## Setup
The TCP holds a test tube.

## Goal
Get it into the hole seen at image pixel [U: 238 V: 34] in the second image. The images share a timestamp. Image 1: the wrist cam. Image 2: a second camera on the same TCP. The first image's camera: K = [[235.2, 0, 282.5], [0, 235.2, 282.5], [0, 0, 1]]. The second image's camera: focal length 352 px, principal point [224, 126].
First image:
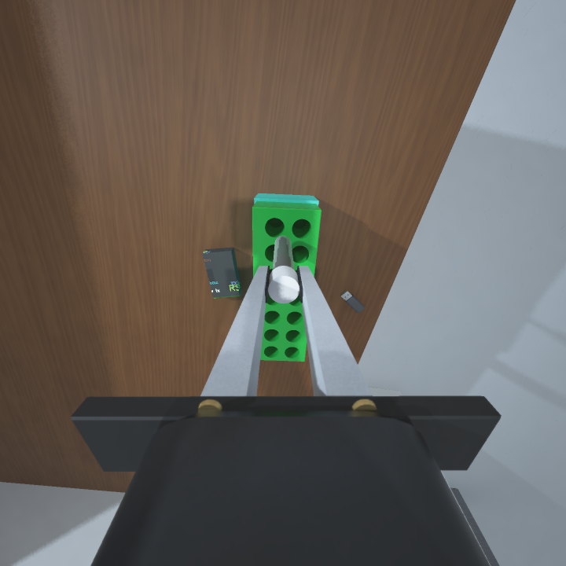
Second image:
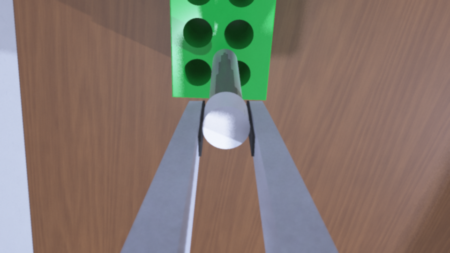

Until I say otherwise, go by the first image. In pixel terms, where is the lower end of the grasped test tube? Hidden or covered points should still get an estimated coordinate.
[282, 243]

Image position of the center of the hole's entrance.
[274, 253]

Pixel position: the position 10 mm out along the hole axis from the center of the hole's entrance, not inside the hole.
[273, 257]

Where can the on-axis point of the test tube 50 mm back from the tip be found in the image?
[283, 262]

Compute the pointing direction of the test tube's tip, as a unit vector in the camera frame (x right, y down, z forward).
[-0.01, -0.44, 0.90]

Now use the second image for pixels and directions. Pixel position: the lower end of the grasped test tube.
[224, 60]

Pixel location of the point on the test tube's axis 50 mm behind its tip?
[225, 89]

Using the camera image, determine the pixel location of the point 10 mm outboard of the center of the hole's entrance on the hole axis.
[239, 38]

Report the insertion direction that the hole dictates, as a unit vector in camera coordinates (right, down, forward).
[-0.01, -0.44, 0.90]

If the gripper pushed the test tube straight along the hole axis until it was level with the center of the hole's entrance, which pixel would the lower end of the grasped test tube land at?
[224, 56]

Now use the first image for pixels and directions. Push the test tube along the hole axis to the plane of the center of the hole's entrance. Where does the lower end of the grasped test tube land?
[282, 240]

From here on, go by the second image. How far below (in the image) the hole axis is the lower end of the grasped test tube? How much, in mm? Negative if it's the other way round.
14

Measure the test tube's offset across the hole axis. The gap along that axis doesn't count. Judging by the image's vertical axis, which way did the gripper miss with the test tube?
Down

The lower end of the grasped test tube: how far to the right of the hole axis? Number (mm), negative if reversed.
-9

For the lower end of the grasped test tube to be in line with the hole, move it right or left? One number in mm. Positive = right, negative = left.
9

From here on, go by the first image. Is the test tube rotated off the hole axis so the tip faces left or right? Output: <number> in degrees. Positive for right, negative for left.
-0.3
